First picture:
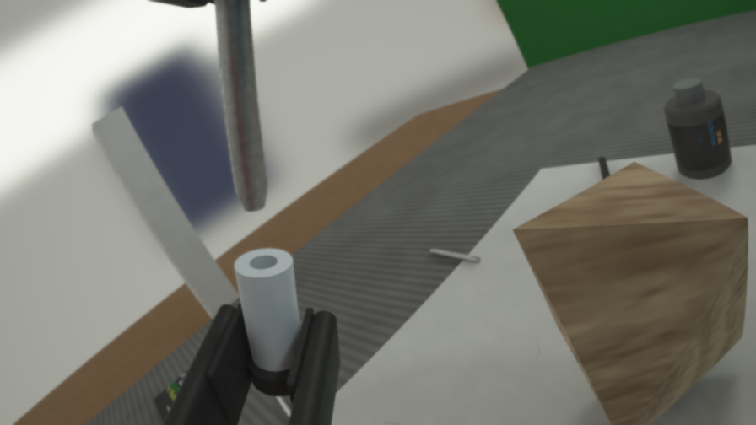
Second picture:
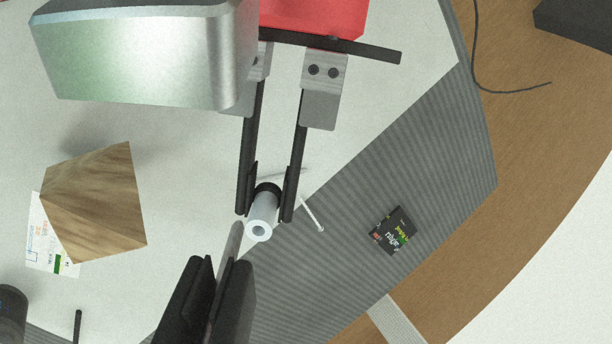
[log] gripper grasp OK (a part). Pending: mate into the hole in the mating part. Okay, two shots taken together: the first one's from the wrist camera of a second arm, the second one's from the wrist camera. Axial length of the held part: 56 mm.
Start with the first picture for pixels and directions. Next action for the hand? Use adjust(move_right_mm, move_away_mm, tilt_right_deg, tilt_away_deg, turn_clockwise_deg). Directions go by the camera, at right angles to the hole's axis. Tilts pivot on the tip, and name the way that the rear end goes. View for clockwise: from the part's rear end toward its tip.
adjust(0.4, 17.4, 2, -1, 0)
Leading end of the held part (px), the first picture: x=254, y=207
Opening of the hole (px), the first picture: x=263, y=262
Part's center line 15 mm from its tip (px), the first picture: x=241, y=107
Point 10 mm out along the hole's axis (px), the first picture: x=257, y=217
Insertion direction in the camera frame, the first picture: [0.00, 0.92, 0.38]
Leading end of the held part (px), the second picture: x=239, y=223
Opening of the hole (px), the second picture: x=258, y=231
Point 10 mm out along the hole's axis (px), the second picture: x=254, y=245
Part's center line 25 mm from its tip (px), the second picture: x=226, y=269
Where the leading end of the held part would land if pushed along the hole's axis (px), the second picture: x=248, y=197
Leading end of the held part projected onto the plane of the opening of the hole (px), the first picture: x=268, y=310

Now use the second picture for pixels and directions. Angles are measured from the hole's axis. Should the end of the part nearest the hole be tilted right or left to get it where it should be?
right

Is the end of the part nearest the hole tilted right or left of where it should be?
left
